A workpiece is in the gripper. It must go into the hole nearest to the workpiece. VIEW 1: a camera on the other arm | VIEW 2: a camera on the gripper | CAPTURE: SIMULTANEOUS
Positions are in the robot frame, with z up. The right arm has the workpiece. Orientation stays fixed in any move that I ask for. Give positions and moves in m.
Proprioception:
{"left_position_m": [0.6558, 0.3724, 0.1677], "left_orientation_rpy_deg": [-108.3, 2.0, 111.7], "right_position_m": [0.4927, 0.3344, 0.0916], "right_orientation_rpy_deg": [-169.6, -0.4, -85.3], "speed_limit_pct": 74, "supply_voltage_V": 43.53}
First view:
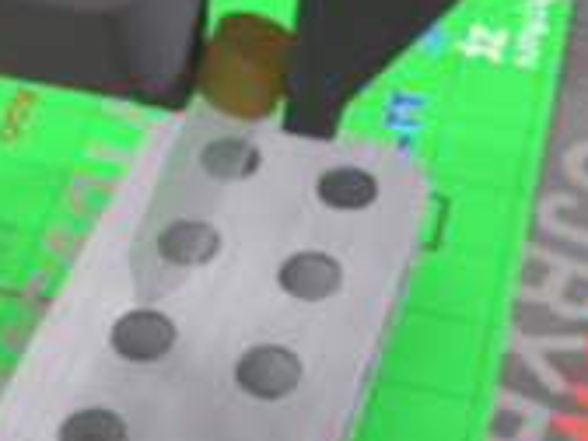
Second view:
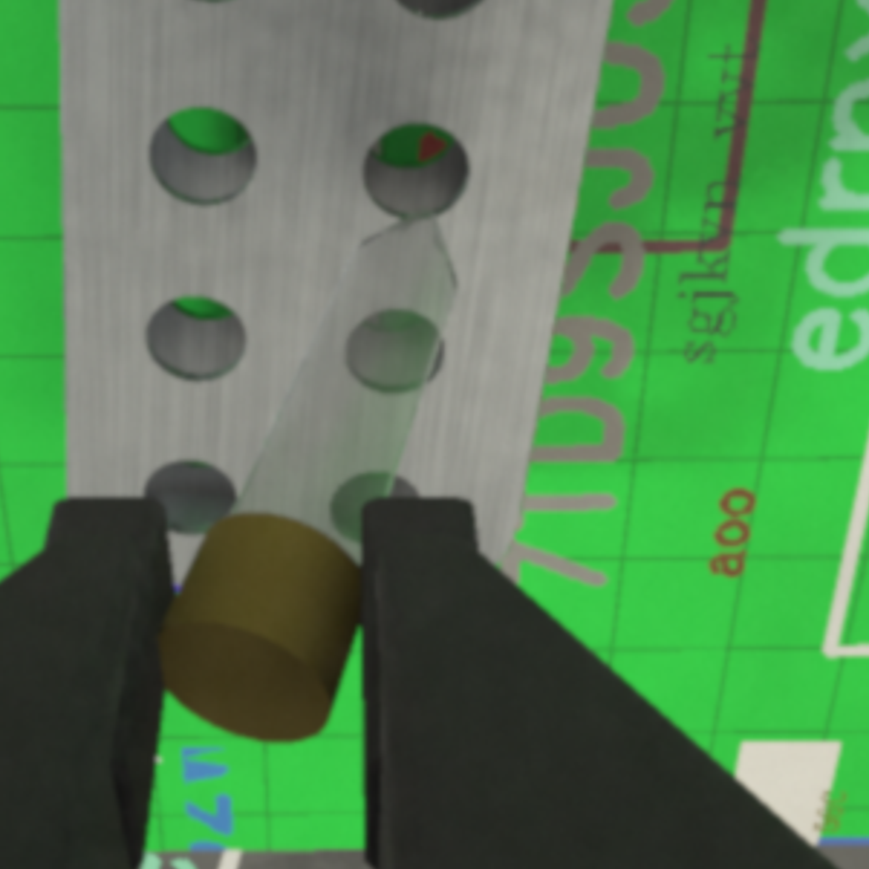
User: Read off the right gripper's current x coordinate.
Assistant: 0.4927
